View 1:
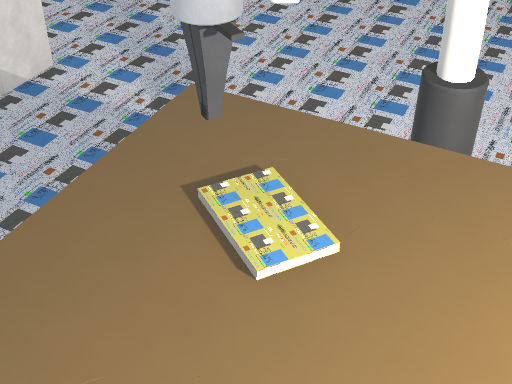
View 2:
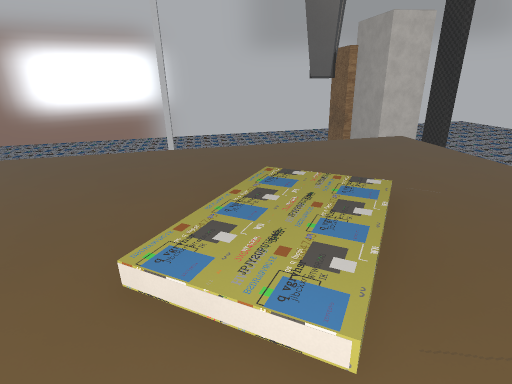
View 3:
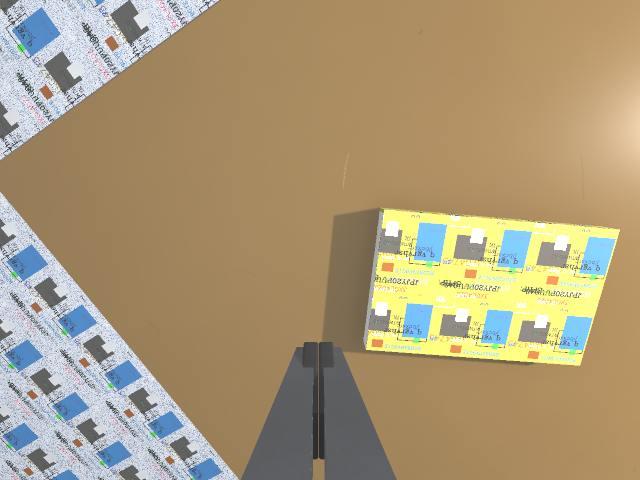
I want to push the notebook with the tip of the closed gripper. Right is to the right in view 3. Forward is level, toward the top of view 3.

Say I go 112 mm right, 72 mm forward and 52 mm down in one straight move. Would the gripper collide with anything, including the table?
No
